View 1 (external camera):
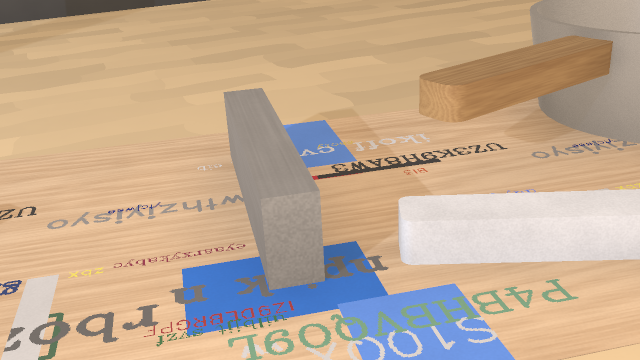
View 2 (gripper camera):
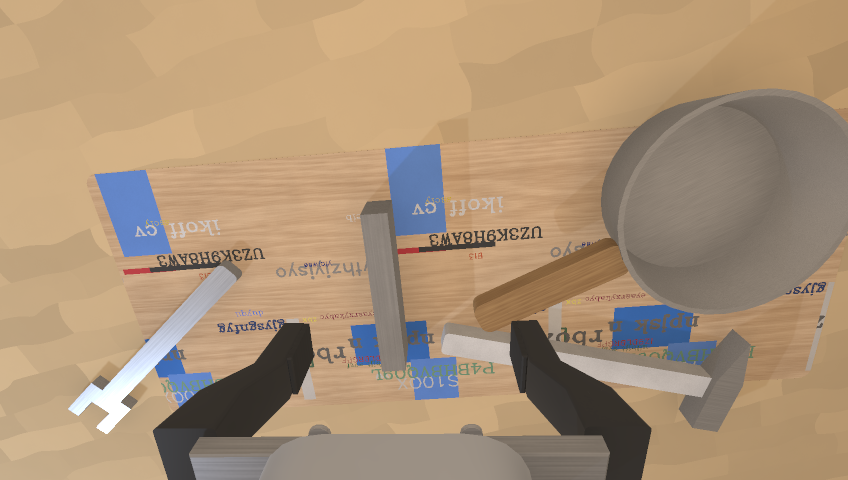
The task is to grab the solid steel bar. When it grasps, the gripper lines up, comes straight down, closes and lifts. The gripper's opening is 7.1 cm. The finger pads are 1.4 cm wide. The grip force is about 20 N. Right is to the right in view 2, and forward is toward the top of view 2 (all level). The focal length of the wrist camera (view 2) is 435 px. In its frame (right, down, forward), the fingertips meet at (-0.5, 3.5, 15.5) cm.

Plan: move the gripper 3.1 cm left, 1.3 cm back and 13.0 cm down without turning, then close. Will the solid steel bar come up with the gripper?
No.

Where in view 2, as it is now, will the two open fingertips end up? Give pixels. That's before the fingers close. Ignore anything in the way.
(318, 242) and (427, 241)
